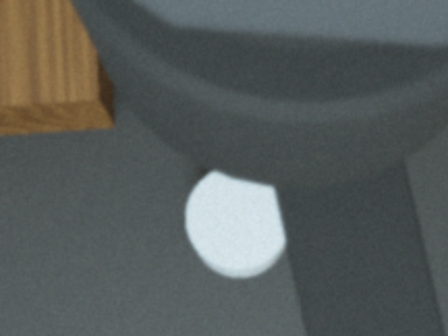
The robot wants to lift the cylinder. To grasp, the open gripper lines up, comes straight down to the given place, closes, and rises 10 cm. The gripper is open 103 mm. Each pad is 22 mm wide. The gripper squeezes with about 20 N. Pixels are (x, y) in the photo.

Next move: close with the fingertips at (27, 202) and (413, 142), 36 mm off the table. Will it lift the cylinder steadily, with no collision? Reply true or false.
false
